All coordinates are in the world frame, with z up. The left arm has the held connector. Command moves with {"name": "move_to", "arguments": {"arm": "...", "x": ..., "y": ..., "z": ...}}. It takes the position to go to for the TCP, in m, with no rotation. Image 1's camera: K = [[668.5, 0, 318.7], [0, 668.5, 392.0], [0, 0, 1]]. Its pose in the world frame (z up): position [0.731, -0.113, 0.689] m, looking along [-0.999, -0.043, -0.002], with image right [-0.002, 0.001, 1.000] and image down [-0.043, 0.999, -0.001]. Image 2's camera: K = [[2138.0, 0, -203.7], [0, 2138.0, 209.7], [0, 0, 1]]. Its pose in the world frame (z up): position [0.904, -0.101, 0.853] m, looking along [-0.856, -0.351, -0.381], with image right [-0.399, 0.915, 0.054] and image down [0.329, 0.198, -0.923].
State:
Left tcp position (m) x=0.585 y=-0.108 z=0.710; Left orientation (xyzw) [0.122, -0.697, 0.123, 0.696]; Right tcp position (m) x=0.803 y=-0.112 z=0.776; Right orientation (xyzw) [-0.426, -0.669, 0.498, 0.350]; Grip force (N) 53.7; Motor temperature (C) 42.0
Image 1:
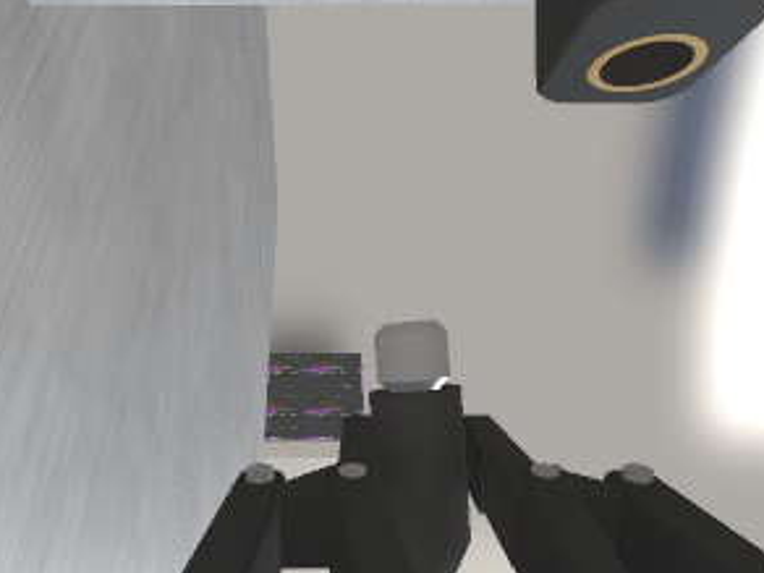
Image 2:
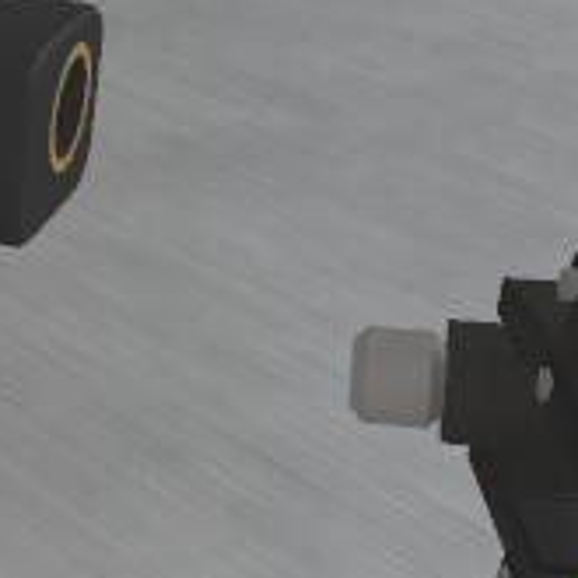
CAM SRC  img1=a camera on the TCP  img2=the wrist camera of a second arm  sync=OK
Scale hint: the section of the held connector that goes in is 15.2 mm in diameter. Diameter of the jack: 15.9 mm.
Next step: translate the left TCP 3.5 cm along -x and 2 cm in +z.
{"name": "move_to", "arguments": {"arm": "left", "x": 0.550, "y": -0.108, "z": 0.730}}

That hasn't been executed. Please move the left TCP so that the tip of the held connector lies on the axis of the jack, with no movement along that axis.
{"name": "move_to", "arguments": {"arm": "left", "x": 0.603, "y": -0.108, "z": 0.751}}
